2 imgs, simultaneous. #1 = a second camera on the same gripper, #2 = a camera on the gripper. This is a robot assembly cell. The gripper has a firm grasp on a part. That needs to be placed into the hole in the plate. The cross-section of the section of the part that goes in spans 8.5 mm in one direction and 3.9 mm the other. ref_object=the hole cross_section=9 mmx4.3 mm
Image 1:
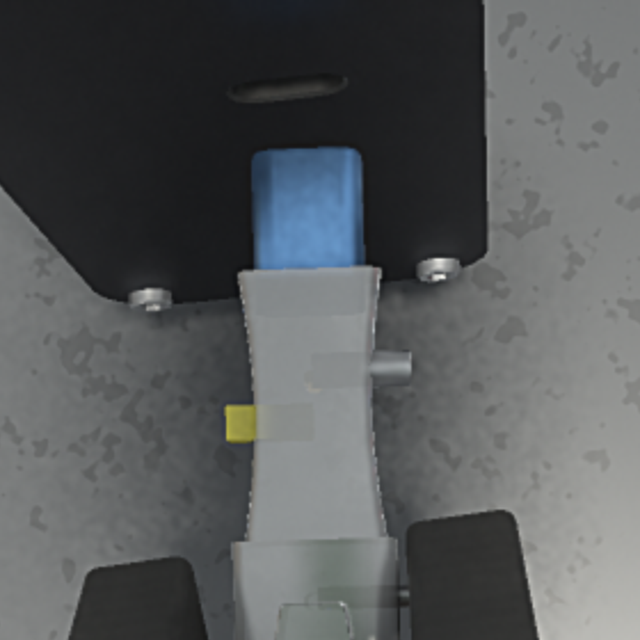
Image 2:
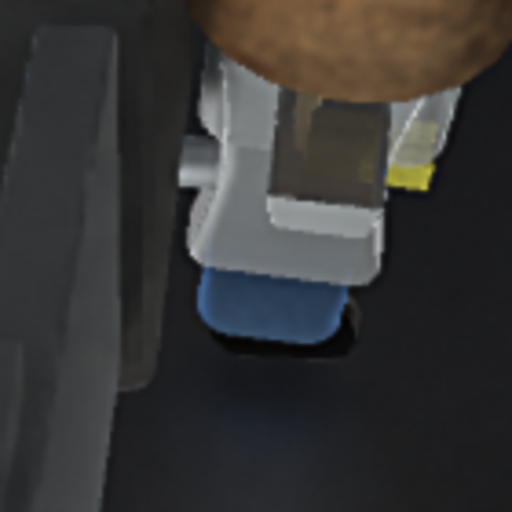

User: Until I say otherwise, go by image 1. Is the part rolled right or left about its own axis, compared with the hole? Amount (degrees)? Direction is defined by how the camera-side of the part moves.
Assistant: 3° right
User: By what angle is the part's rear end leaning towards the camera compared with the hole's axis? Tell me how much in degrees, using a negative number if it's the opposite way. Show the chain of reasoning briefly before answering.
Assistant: If it were straight, the part would be seen about 72° from end-on
It's seen about 76° from end-on
Its rear end leans 76 - 72 = 4° away from the camera, so its tip points towards the camera
Final answer: -4
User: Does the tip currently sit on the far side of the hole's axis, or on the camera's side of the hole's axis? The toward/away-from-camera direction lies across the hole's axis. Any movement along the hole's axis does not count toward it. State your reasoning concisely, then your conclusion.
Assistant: Image 1: tip at [306, 154], hole at [287, 88]
Image 2: tip at [268, 310], hole at [285, 321]
Let g be the gap along the axis, d the offset away from image 1's camera, and s the offset to the right in image 1
s ≈ 1.0 mm
In image 1 it looks 5.0 mm out along the axis: 0.94 g + 0.34 d = 5.0
In image 2 it looks 0.5 mm out along the axis: 0.37 g + 0.93 d + 0.01 s = 0.5
Solving: g = 6.0 mm, d = -1.9 mm
Final answer: camera's side
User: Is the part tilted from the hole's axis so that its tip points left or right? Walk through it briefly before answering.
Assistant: Tip at [306, 154]
30 mm back along its center line: [316, 542]
If it were straight, that would be at [338, 539]
The difference has a component of 22.3 px left
At about 13.06 px/mm, that's 22.3 / 13.06 = 1.7 mm
Its rear end leans asin(1.7 / 30) = 3° that way, so its tip points right
Final answer: right
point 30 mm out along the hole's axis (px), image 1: [319, 466]
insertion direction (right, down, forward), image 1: [-0.08, -0.99, 0.08]
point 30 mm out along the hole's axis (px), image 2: [309, 108]
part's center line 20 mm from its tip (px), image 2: [307, 146]
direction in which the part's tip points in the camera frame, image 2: [-0.13, 0.56, 0.82]
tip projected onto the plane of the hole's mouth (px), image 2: [264, 347]
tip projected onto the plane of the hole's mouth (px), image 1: [299, 79]
